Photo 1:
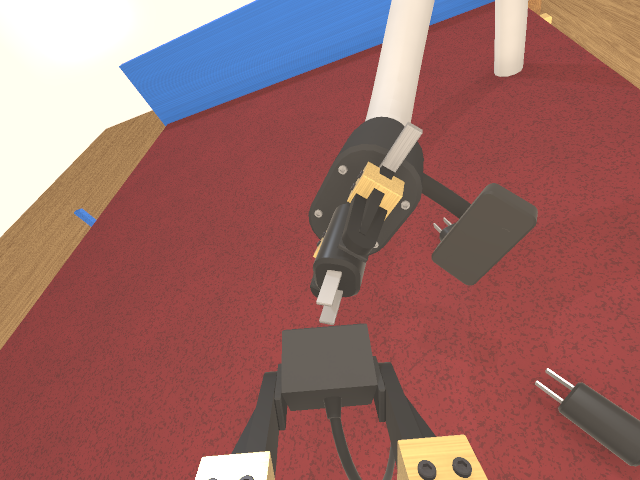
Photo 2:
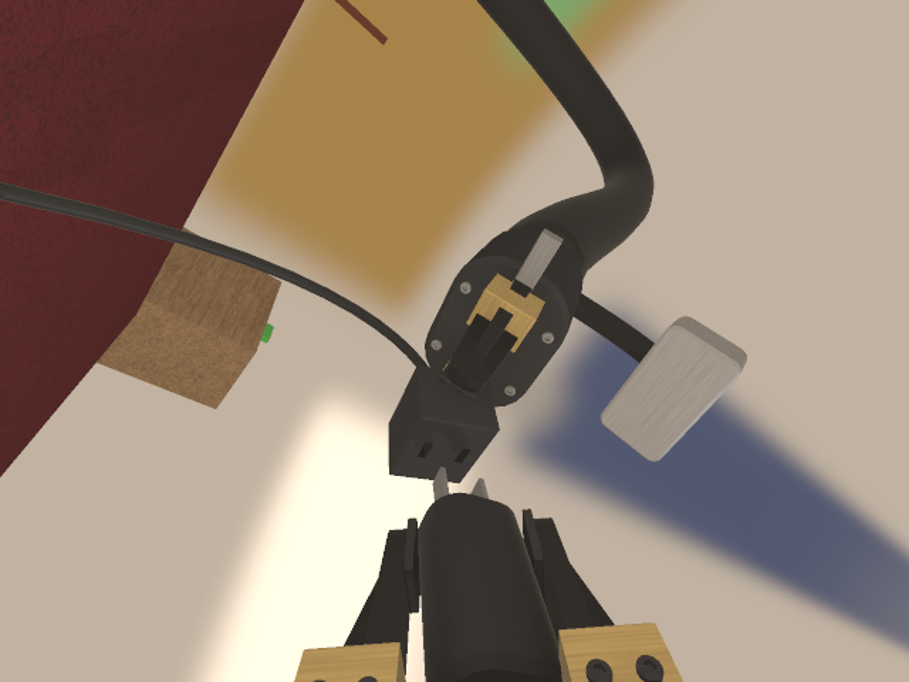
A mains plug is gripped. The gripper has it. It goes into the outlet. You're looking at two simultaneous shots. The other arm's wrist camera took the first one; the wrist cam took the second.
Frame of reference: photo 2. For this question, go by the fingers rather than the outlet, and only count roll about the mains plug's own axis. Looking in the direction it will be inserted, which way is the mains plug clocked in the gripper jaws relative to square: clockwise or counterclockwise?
Clockwise
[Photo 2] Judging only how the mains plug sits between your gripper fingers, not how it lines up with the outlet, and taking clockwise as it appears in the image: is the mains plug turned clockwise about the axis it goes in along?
Yes
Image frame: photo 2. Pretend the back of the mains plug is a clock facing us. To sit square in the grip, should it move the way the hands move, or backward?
It should move backward, 28°.
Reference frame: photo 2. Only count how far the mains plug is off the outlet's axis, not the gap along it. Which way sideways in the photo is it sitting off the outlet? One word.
right
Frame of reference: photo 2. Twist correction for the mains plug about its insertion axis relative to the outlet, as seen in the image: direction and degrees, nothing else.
counterclockwise 3°
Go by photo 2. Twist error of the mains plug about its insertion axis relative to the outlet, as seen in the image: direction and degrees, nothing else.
clockwise 3°
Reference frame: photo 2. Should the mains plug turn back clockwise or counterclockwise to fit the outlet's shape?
counterclockwise
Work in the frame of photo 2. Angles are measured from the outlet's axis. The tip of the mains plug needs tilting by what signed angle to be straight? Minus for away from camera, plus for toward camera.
+20°
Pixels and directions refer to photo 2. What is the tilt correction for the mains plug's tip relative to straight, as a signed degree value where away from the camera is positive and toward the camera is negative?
-20°
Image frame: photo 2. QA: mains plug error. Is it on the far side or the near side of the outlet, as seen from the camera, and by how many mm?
Far side, 1.8 mm
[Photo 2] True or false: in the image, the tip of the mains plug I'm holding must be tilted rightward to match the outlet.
True
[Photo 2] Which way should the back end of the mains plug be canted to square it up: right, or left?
It should be canted left.
